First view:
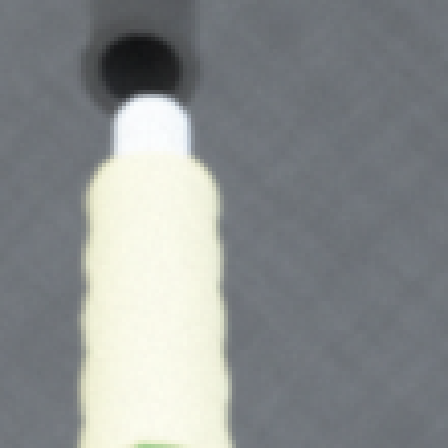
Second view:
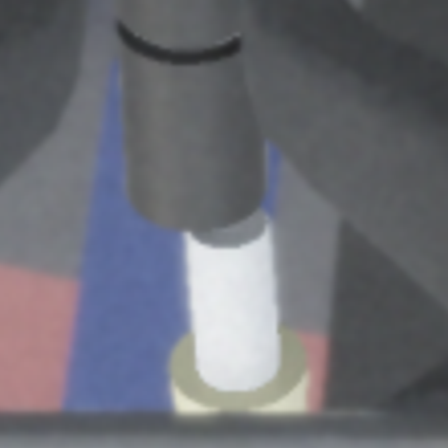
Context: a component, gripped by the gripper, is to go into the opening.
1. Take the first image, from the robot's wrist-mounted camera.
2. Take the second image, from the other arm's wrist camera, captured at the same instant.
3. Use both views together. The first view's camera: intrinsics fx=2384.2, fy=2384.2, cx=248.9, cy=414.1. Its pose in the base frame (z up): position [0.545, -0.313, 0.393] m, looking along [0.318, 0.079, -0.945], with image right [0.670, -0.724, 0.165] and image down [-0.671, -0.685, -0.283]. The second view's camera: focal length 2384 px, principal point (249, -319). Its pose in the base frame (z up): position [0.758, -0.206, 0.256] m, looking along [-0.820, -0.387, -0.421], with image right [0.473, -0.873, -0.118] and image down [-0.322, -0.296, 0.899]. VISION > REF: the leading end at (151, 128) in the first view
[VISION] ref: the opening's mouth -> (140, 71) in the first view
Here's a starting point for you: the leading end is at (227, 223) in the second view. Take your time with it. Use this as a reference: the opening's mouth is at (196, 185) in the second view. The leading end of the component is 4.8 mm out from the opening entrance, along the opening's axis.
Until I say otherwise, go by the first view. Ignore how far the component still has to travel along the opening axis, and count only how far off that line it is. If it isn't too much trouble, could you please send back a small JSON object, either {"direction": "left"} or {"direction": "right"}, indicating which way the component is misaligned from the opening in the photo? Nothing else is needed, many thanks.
{"direction": "right"}
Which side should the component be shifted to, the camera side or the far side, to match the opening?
The camera side, 2.4 mm.
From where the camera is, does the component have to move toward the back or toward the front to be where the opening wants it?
front
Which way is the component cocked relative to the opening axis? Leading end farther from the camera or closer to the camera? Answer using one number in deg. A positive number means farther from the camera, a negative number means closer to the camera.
0
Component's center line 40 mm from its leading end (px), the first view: (155, 420)
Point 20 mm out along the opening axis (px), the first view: (129, 197)
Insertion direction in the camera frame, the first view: [0.00, -0.58, 0.82]
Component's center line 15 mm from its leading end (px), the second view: (240, 394)
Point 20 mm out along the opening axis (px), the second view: (206, 414)
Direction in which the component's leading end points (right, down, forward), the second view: [-0.06, -0.90, -0.43]
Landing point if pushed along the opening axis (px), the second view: (225, 166)
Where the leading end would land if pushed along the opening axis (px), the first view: (153, 99)
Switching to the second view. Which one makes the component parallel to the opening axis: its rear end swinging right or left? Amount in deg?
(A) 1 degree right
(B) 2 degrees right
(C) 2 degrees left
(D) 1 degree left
C
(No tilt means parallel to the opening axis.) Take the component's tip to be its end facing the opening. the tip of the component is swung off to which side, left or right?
left
